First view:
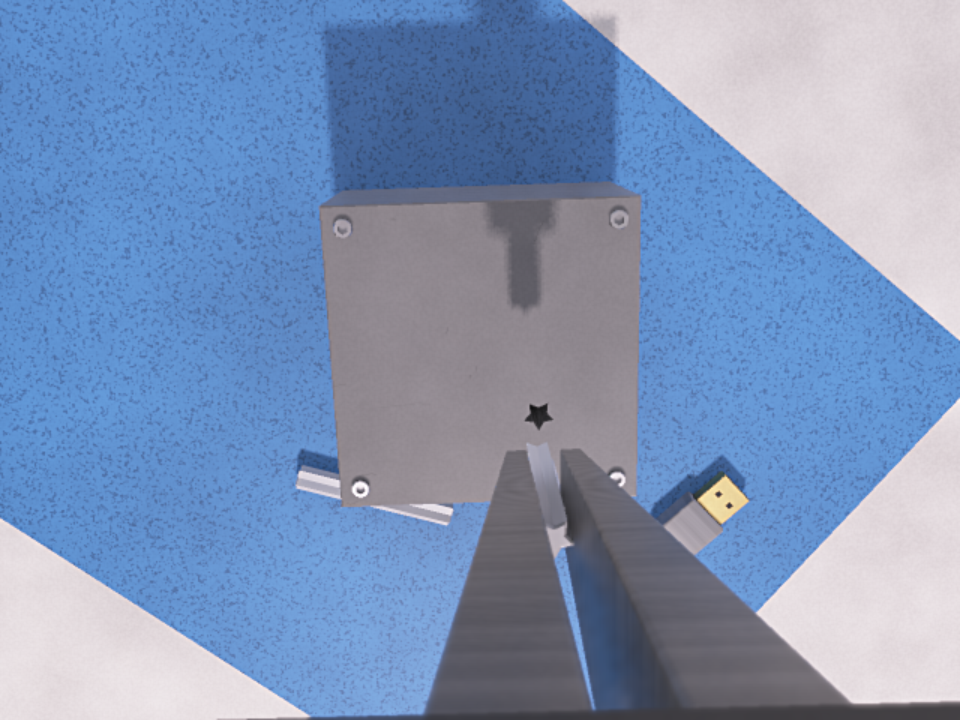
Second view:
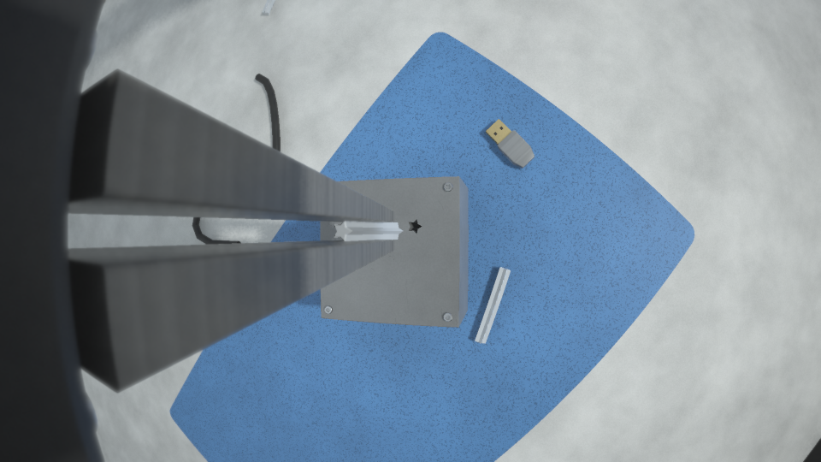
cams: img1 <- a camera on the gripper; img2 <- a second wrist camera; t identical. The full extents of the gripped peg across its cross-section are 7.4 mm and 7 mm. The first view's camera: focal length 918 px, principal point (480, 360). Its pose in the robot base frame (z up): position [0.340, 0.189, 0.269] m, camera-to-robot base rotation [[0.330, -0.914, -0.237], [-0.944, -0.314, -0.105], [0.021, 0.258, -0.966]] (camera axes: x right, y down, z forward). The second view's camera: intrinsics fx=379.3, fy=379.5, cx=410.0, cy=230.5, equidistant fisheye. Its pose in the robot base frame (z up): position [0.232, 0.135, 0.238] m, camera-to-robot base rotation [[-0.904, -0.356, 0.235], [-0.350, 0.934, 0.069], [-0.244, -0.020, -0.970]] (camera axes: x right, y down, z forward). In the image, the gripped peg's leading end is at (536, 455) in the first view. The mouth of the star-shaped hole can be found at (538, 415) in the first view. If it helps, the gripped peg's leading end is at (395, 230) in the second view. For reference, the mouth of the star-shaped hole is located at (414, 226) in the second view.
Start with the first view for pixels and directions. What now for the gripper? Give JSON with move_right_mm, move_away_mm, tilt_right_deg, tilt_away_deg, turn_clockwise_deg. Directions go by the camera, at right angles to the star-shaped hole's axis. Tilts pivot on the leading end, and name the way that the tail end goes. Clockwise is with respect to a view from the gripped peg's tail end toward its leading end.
{"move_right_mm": 2.6, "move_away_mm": 1.7, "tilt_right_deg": 0, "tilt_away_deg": 4, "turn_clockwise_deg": 0}

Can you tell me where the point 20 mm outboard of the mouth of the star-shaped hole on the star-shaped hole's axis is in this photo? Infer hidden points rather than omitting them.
(545, 442)

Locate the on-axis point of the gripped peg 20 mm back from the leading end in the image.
(542, 484)

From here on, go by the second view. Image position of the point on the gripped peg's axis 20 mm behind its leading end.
(377, 230)

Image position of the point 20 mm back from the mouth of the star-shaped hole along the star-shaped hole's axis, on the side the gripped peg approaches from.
(404, 225)

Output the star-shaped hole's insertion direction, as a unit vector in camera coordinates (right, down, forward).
[0.24, 0.02, 0.97]

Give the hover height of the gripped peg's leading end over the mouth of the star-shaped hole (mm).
31 mm

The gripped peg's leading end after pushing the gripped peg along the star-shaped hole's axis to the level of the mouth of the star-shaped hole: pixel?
(412, 232)

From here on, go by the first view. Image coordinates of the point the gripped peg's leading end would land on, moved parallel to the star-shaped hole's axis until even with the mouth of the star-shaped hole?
(527, 411)

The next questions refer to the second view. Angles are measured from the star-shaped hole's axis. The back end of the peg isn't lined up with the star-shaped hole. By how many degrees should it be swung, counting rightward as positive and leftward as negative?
+4°
